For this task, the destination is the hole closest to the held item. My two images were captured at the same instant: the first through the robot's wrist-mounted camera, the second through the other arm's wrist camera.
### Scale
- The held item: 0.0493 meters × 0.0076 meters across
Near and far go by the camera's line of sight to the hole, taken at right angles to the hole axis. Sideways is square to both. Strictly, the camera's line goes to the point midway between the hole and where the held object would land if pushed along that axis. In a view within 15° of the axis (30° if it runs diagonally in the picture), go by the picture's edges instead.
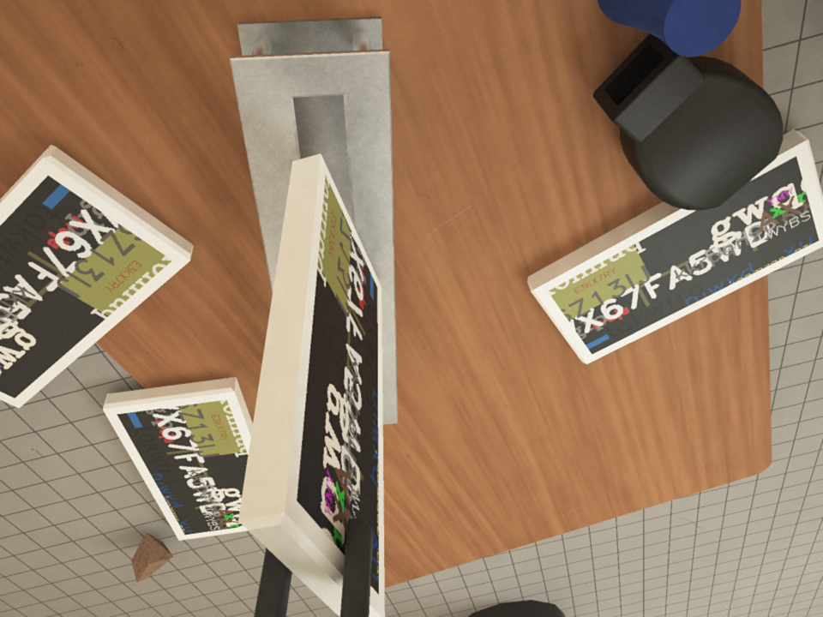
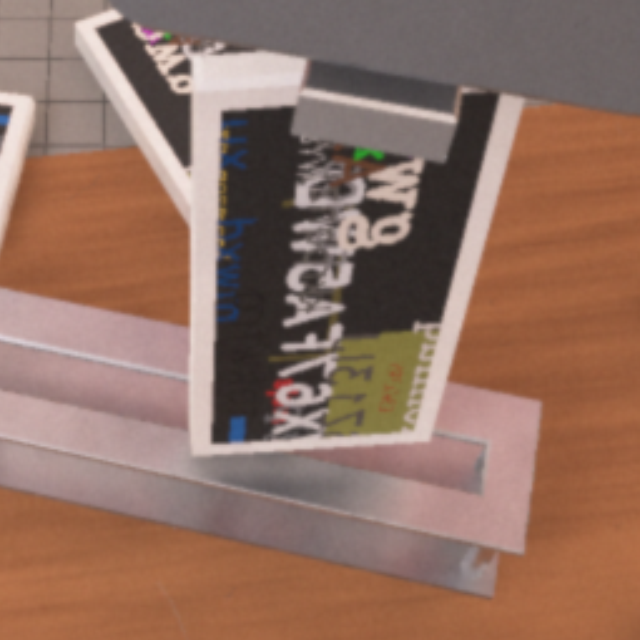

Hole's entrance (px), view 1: (327, 193)
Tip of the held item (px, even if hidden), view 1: (341, 227)
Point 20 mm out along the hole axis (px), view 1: (329, 235)
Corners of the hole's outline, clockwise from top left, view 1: (292, 98), (343, 96), (355, 270), (314, 273)
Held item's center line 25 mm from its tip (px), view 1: (337, 290)
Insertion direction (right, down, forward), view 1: [-0.12, -0.66, 0.74]
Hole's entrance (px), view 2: (356, 439)
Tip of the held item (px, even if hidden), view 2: (307, 437)
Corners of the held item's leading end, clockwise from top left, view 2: (195, 434), (417, 420), (421, 440), (197, 454)
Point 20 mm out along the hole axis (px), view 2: (374, 390)
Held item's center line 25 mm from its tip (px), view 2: (317, 364)
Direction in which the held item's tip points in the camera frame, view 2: [0.07, 0.53, 0.84]
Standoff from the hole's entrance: 1.7 mm
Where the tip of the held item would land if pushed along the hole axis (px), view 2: (306, 441)
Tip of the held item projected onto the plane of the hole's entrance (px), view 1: (341, 223)
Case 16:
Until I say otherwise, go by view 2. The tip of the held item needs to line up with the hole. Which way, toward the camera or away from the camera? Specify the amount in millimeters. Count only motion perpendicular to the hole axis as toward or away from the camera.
4.0 mm away
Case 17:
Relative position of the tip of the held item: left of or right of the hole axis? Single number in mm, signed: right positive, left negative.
-9.8
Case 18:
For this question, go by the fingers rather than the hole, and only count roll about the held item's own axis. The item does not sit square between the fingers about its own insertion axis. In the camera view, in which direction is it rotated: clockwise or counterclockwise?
Counterclockwise
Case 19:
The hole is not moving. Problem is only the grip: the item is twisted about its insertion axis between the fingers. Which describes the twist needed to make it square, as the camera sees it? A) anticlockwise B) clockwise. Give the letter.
B
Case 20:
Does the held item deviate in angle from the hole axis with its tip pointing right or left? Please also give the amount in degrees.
5° right
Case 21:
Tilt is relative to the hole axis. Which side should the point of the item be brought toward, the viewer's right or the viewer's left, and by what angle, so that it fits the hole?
The viewer's left, 5°
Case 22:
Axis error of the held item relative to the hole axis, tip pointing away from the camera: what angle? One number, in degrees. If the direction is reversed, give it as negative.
-4
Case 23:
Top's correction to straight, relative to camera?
4° toward the camera.
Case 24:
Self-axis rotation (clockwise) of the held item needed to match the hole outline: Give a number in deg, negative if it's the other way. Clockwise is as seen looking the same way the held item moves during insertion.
16
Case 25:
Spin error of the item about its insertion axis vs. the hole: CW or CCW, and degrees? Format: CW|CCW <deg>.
CCW 16
